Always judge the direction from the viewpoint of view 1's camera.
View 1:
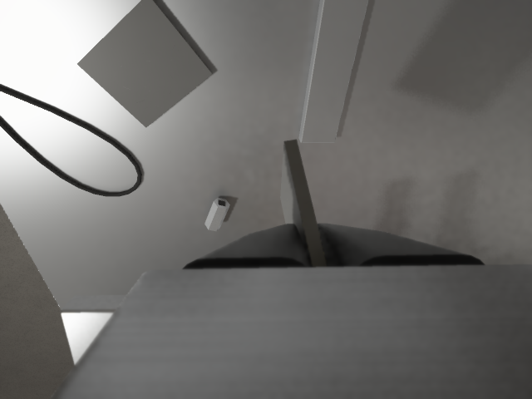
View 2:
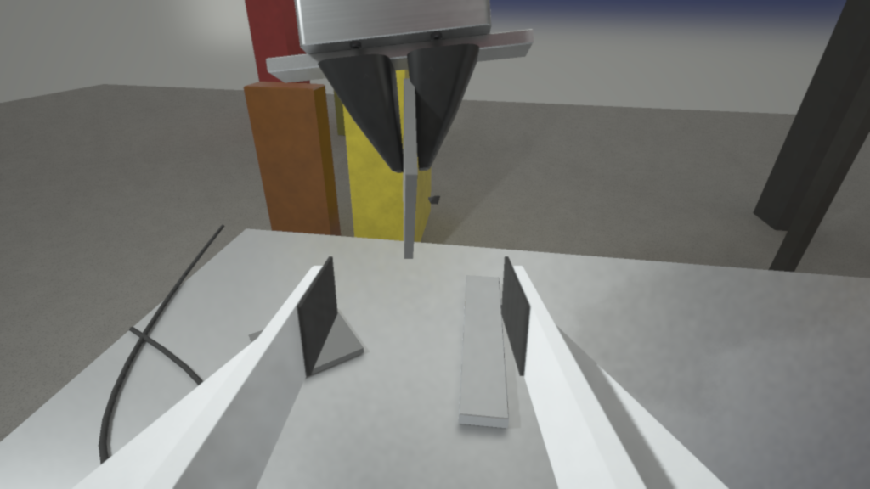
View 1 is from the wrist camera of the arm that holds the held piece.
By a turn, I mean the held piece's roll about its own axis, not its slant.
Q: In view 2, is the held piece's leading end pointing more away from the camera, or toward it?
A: Toward
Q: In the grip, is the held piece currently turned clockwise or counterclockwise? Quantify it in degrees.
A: Counterclockwise, 9.1°
